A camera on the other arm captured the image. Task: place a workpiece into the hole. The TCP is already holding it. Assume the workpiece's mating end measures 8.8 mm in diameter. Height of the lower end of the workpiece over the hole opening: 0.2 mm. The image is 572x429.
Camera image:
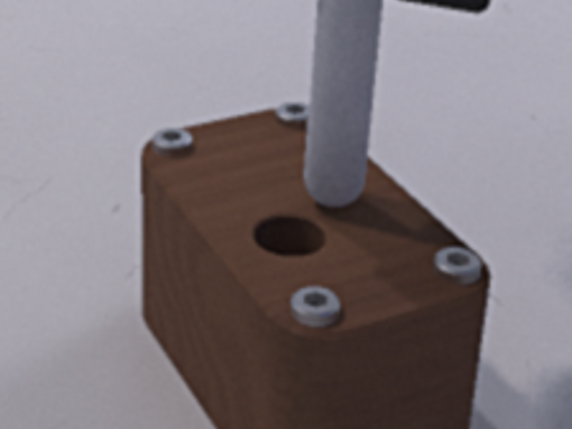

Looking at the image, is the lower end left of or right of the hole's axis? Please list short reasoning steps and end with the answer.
Lower end at (332, 201), hole at (290, 234)
Gap along the axis ≈ 0.2 mm
Pushed straight in, it lands at (332, 202)
Its miss has a component of 40.1 px right
Scale that way ≈ 7.06 px/mm
Offset = 40.1 / 7.06 = 5.7 mm
Answer: right
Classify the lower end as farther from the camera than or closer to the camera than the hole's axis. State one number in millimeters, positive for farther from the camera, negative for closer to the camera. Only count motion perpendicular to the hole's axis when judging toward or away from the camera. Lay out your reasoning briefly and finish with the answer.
Lower end at (332, 201), hole at (290, 234)
Gap along the axis ≈ 0.2 mm
Pushed straight in, it lands at (332, 202)
Its miss has a component of 35.0 px farther from the camera
Scale that way ≈ 3.88 px/mm
Offset = 35.0 / 3.88 = 9.0 mm
Answer: 9.0
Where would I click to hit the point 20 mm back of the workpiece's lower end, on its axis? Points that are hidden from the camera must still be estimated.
(343, 80)
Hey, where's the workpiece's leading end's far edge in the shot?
(332, 193)
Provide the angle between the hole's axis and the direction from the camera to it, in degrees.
56
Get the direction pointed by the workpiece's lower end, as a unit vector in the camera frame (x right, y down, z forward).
[-0.03, 0.89, 0.46]
